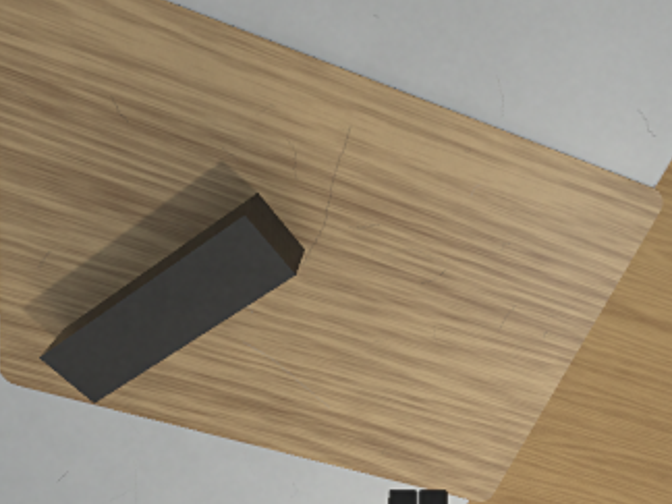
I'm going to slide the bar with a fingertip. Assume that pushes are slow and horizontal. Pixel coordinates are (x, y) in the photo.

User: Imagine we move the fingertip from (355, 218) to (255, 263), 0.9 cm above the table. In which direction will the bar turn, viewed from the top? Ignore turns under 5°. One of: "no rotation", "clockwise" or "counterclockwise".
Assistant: no rotation

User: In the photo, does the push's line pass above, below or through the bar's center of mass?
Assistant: Through it

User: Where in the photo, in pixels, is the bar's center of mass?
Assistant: (171, 303)

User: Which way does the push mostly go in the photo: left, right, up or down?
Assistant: left
